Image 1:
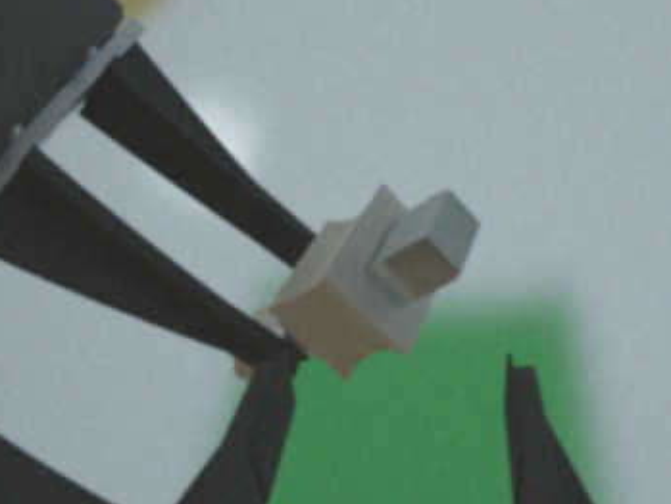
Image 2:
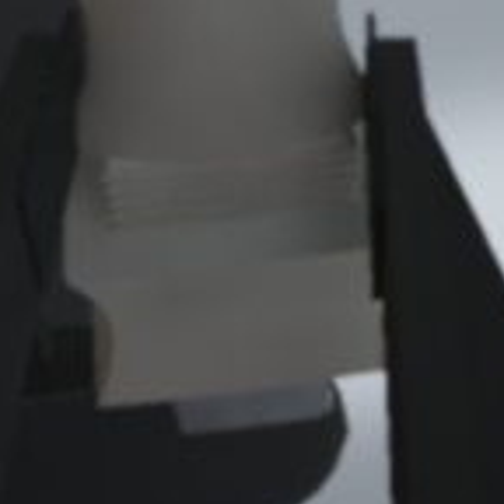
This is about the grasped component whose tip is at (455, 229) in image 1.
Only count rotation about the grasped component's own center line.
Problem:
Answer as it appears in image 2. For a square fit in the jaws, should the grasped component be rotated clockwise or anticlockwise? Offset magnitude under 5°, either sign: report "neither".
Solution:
Clockwise

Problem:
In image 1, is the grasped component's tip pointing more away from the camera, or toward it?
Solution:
Toward
